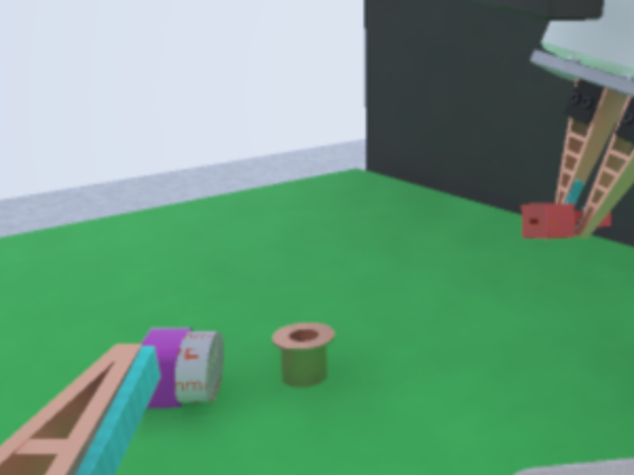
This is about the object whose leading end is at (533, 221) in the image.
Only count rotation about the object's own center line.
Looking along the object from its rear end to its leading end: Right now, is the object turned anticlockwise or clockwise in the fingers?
clockwise
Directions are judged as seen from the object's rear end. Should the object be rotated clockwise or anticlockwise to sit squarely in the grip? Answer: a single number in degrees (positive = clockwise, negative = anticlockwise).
-20
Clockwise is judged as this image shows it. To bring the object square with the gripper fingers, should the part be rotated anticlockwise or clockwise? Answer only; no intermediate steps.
clockwise
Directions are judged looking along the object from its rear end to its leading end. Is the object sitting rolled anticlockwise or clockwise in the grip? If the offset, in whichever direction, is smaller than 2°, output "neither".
clockwise
